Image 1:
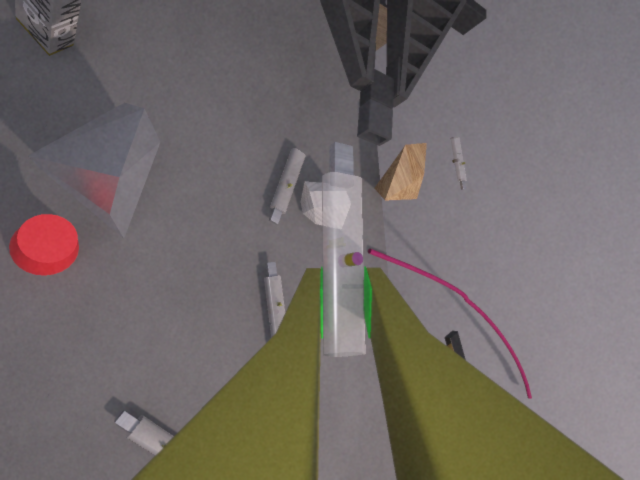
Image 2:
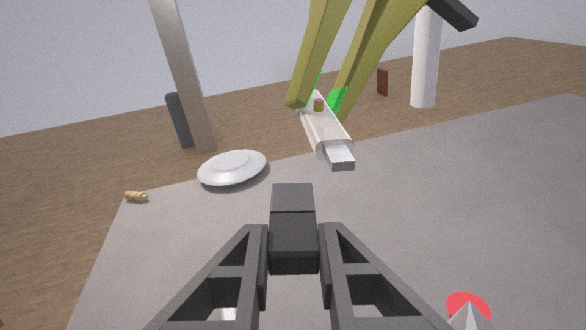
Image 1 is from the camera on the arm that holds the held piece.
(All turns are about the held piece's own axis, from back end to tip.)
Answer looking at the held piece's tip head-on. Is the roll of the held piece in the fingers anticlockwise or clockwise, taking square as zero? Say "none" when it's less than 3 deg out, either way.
anticlockwise

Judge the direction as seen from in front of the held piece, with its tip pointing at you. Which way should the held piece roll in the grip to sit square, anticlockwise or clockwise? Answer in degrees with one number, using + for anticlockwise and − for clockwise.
-31
